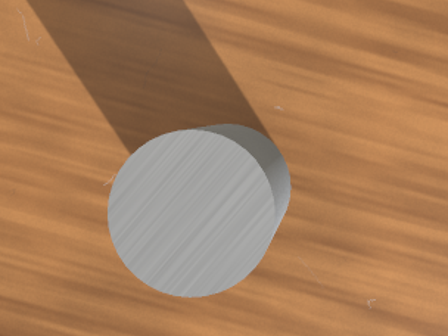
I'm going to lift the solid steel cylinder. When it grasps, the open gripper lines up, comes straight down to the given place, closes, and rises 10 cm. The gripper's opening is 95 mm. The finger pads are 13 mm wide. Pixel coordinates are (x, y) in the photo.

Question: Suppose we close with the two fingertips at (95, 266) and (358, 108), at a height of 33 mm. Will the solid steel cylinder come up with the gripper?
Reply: Yes.
